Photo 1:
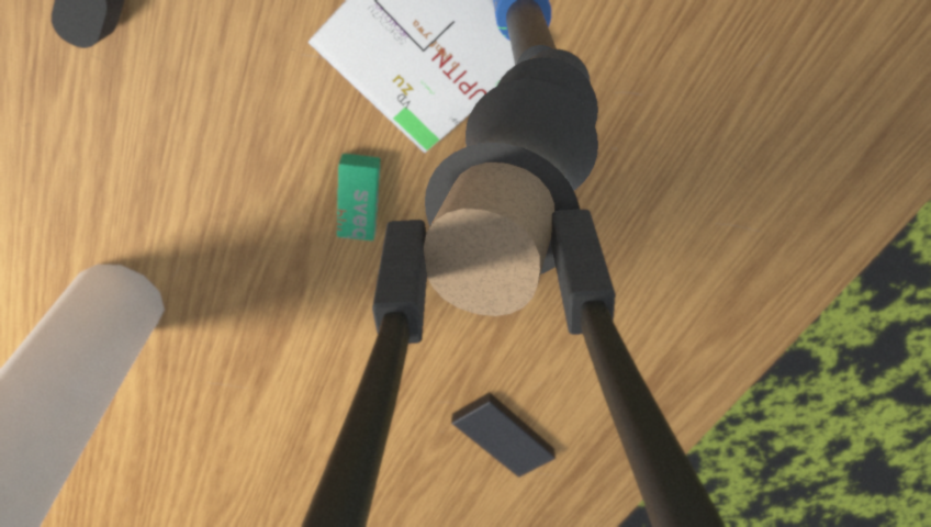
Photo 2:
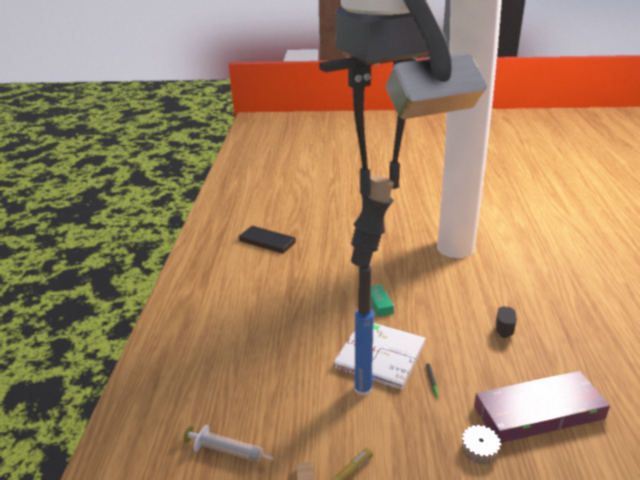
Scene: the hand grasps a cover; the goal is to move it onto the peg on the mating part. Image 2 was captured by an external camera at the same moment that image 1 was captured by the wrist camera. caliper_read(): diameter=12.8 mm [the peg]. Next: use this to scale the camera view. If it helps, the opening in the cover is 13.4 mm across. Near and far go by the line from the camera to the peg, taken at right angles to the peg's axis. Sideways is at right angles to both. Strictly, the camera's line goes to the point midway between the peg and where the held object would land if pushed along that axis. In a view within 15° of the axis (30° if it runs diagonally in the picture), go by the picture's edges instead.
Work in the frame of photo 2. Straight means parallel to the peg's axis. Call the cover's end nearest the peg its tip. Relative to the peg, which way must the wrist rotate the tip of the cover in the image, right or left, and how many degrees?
Right, 13 degrees
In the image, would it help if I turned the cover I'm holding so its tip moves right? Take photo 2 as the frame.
Yes
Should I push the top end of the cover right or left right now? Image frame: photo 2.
Left
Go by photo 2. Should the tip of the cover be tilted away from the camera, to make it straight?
Yes
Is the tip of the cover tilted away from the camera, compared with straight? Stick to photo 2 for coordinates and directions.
No
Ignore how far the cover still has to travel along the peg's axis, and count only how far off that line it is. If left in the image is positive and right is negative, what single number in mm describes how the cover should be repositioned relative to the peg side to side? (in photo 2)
-4.8 mm
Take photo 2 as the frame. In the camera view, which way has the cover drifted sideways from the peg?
To the left
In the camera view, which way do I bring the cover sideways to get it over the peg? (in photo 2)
To the right
